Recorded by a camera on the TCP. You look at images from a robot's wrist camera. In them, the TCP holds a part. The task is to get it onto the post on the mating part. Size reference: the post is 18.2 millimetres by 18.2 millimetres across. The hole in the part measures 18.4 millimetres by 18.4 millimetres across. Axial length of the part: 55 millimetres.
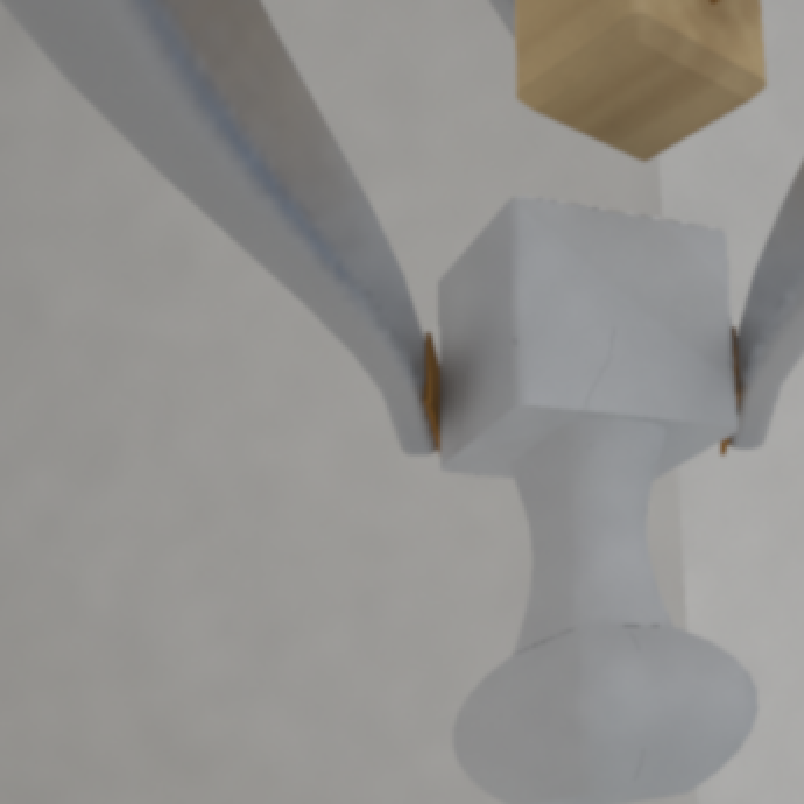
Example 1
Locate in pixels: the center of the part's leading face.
[578, 257]
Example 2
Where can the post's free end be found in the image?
[641, 105]
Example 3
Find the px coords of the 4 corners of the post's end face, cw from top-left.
[533, 110], [638, 40], [750, 100], [644, 162]
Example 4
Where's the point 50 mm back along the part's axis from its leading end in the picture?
[595, 743]
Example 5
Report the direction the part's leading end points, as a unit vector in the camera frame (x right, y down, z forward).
[-0.04, -0.97, 0.24]
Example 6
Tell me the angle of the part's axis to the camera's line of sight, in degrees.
66°
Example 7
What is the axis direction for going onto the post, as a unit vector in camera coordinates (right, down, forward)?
[-0.03, -0.95, 0.30]
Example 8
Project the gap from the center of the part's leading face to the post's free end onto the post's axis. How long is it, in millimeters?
9.0 mm
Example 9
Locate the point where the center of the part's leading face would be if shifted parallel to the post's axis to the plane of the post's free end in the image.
[576, 180]
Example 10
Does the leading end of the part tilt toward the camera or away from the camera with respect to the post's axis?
Toward
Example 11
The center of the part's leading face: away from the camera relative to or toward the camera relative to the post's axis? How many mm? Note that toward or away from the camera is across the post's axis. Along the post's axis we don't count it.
Away, 13.7 mm
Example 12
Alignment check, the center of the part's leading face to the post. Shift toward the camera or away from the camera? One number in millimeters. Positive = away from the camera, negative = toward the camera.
-13.7
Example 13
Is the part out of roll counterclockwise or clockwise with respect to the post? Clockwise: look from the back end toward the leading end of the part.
Counterclockwise
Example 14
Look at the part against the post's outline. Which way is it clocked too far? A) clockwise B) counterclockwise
B
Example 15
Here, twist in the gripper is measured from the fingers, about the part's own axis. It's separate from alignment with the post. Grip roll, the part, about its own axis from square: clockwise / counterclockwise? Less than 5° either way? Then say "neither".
Clockwise
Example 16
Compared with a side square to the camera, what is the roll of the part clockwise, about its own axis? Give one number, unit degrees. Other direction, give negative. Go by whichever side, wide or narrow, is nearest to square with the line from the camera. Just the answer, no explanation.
24
